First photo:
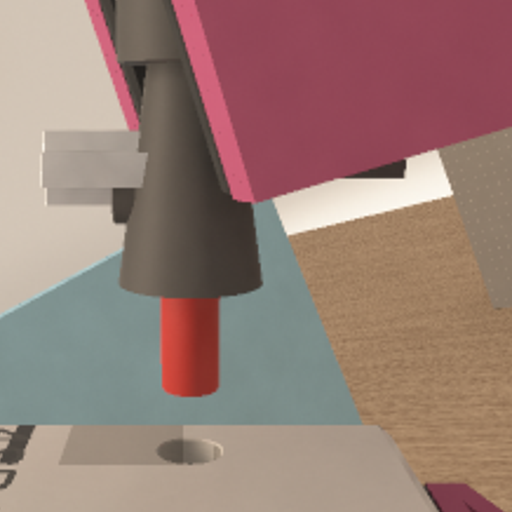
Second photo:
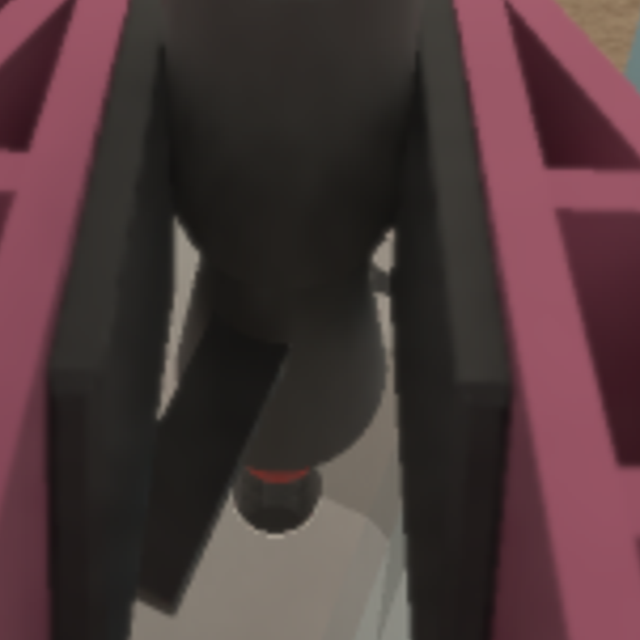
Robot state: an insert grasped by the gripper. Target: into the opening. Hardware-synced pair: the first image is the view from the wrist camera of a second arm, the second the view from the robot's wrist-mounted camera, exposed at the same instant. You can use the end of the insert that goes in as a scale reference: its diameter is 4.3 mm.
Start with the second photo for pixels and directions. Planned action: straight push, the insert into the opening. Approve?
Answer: Yes. It's lined up and straight, so guide it straight in.
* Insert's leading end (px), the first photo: (190,387)
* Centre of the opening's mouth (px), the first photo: (189,450)
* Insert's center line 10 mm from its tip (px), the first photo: (190,256)
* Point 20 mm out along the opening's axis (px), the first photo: (190,186)
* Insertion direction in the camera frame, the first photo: [0.00, 0.97, 0.23]
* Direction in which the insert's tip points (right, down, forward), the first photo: [0.00, 0.97, 0.23]
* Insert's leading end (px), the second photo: (279,442)
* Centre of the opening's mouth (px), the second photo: (276,485)
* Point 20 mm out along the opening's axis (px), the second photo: (283,284)
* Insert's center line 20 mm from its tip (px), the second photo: (285,224)
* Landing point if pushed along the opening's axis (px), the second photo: (277,486)
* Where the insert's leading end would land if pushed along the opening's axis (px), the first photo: (190,450)

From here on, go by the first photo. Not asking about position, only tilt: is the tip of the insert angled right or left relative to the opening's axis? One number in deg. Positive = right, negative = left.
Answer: 0
